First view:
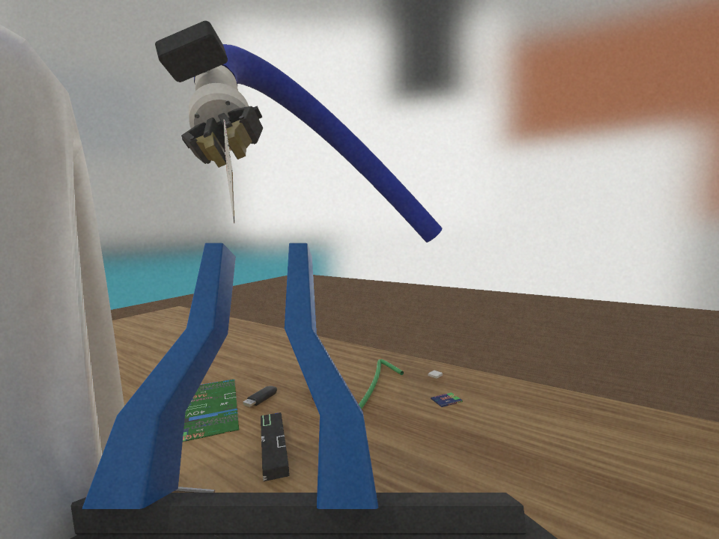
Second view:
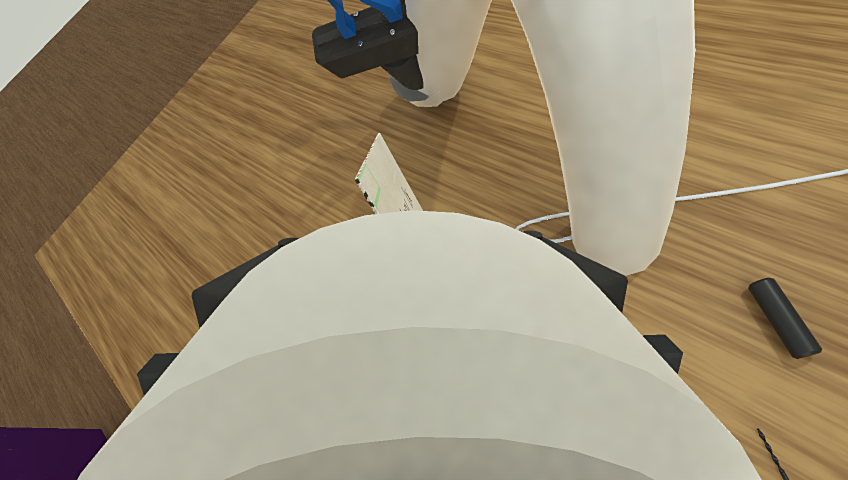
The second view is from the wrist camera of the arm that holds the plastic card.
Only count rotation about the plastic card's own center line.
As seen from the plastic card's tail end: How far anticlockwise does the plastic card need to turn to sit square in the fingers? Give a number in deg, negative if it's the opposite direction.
-27

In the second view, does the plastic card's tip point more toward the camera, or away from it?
away

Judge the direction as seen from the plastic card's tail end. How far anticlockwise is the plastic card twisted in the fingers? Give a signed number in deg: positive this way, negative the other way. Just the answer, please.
27
